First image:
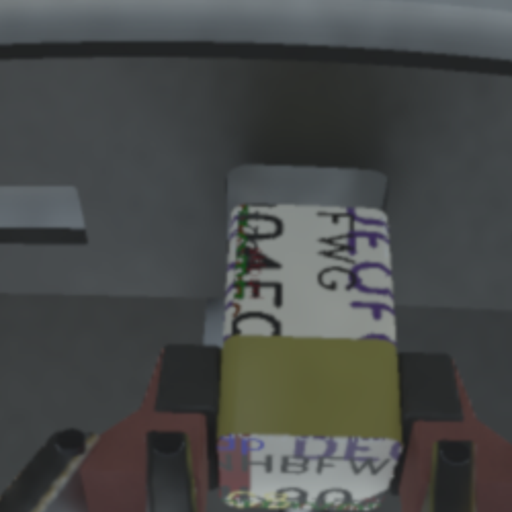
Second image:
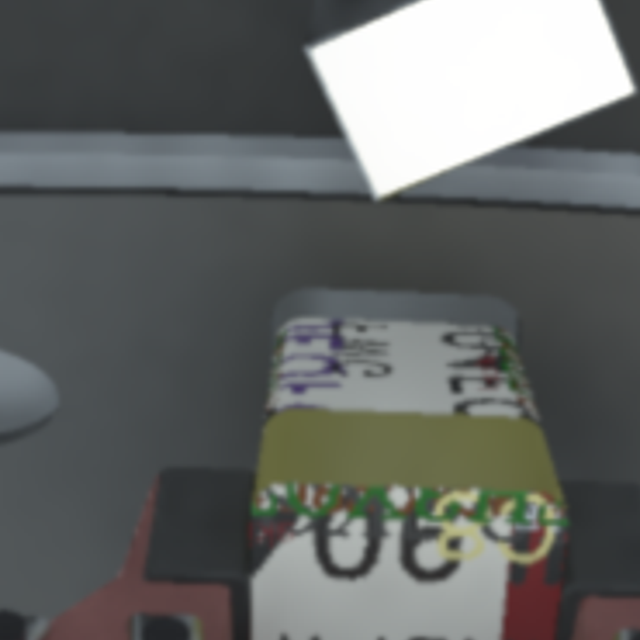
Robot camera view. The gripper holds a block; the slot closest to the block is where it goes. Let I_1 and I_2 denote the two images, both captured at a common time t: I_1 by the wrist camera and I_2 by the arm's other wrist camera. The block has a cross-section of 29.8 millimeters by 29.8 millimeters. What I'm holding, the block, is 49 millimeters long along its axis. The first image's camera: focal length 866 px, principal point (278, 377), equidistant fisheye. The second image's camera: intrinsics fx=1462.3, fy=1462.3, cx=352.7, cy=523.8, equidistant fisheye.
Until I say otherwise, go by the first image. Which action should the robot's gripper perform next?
It's lined up and straight, so push it straight in.
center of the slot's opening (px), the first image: (304, 222)
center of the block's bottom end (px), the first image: (306, 254)
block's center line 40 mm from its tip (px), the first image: (305, 432)
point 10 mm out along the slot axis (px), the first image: (304, 259)
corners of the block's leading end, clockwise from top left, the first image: (231, 202), (389, 208), (370, 300), (232, 295)
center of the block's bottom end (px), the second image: (392, 432)
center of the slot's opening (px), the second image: (392, 409)
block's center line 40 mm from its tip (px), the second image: (401, 585)
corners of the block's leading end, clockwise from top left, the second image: (276, 317), (518, 326), (499, 541), (272, 533)
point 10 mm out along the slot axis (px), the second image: (394, 439)
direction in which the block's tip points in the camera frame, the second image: [0.00, -0.44, 0.90]
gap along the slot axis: 8.5 mm
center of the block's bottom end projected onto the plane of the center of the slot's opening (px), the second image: (390, 407)
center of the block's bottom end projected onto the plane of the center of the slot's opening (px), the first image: (306, 222)
